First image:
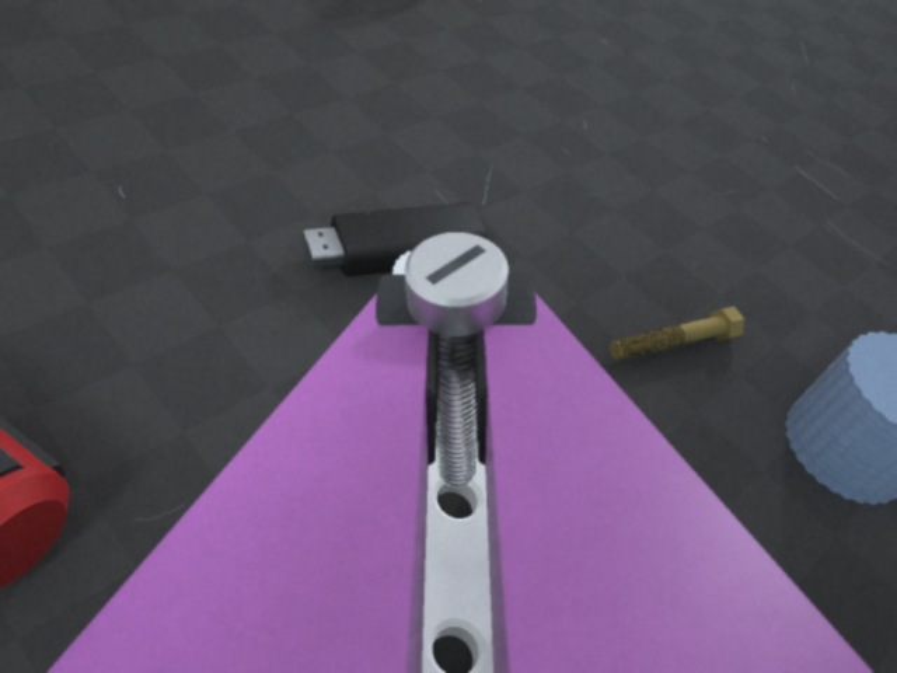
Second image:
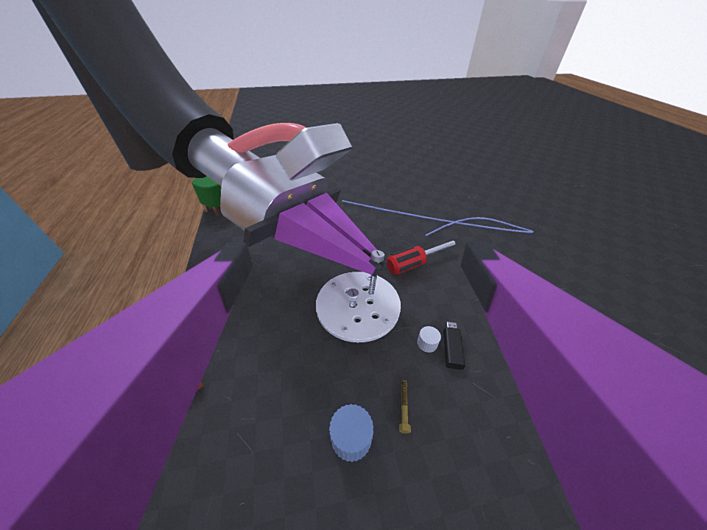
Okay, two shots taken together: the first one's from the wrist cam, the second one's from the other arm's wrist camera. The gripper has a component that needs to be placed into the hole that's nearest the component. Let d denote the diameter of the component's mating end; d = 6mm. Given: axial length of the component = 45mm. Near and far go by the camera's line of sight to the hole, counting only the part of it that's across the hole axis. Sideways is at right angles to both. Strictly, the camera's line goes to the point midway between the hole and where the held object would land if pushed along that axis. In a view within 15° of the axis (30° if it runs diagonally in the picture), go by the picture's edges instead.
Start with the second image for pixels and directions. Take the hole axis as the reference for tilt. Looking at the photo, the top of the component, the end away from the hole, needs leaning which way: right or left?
left
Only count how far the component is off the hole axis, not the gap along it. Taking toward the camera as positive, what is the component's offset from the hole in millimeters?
-2.2 mm
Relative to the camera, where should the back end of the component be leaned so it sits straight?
Toward the camera
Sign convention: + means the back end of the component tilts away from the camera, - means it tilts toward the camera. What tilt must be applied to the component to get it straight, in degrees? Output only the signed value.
-12
